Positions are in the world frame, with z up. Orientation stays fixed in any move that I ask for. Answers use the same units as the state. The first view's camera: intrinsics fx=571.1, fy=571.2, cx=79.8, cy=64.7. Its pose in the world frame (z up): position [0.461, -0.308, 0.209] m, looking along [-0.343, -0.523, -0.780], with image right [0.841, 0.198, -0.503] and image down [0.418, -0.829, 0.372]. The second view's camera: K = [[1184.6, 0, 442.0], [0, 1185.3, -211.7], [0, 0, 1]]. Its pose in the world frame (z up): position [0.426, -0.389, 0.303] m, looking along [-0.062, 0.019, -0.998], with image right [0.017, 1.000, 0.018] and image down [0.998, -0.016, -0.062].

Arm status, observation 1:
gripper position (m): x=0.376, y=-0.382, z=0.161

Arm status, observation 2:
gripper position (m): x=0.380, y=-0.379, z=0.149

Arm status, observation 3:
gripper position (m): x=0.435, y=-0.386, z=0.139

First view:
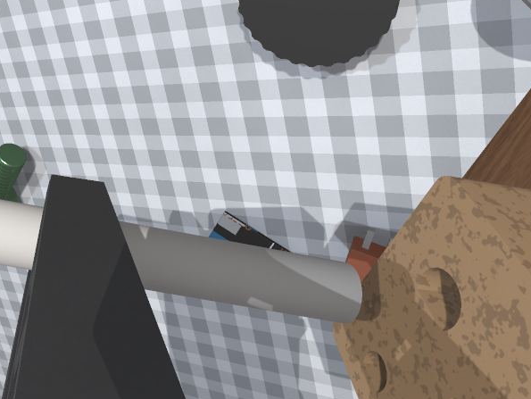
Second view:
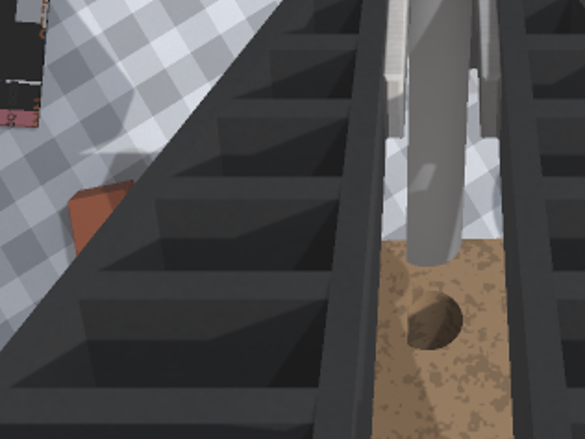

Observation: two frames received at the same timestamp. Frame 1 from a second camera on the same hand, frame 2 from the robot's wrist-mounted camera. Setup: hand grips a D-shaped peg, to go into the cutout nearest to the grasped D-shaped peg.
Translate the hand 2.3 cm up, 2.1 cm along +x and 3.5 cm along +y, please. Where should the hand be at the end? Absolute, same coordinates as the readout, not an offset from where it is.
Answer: x=0.456, y=-0.351, z=0.162
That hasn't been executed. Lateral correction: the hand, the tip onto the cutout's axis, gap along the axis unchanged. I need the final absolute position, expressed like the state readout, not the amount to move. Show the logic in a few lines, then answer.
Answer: Now at x=0.435, y=-0.386, z=0.139
Move by x=-0.001, y=0.000, z=-0.001
x: 0.435 - 0.001 = 0.434
y: -0.386 + 0.000 = -0.386
z: 0.139 - 0.001 = 0.138
Final answer: x=0.434, y=-0.386, z=0.138
